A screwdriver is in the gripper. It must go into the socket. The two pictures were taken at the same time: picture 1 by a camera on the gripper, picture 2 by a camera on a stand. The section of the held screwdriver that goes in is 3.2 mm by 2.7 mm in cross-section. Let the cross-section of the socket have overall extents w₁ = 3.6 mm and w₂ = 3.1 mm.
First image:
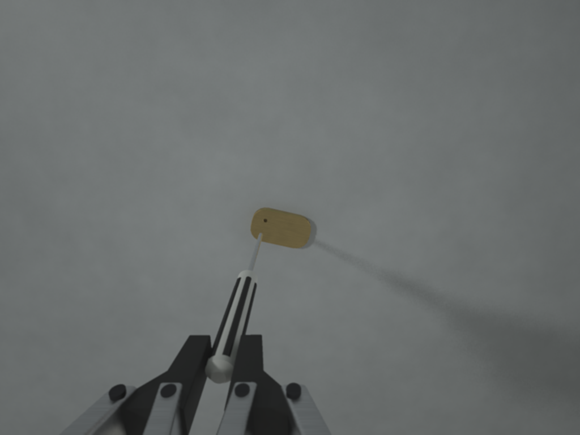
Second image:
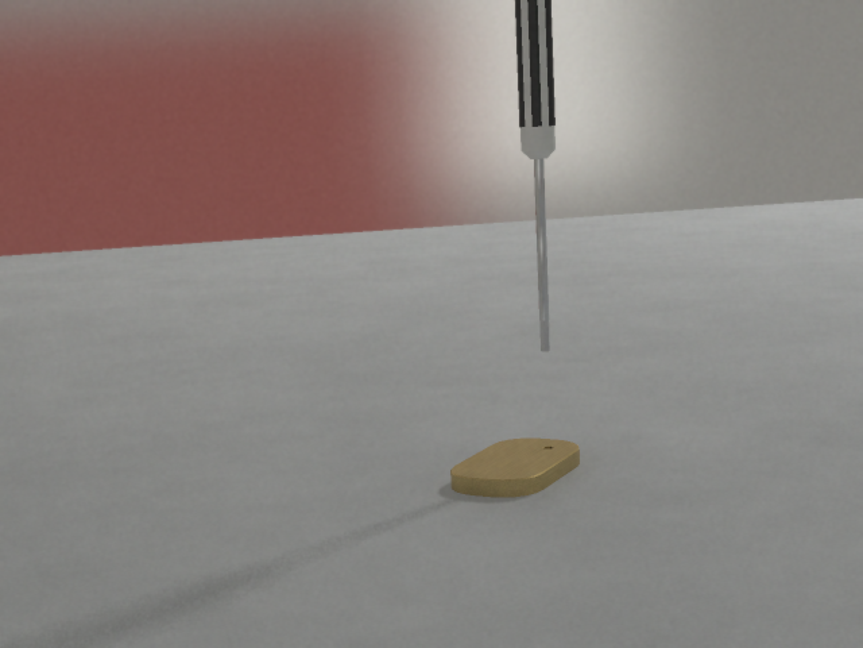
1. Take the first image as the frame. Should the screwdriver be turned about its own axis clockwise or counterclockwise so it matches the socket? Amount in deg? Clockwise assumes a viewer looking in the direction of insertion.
Can't tell exactly from this view: probably between 30° clockwise and 32° counterclockwise. A closer look or another angle would help.
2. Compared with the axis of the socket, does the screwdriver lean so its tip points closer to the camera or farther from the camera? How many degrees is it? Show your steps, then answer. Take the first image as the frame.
Tip at (260, 234)
50 mm back along its center line: (251, 266)
If it were straight, that would be at (252, 267)
The difference has a component of 0.0 px farther from the camera
At about 1.5 px/mm, that's 0.0 / 1.5 = 0.0 mm
Its rear end leans asin(0.0 / 50) = 0° that way
Answer: 0°
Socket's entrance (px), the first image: (265, 220)
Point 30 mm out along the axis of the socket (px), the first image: (262, 234)
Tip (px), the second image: (545, 351)
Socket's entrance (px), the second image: (548, 447)
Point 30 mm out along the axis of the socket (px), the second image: (544, 356)
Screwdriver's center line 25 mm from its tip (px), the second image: (542, 273)
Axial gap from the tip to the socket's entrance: 31.4 mm
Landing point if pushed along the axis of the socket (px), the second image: (549, 447)
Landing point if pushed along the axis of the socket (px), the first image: (264, 220)
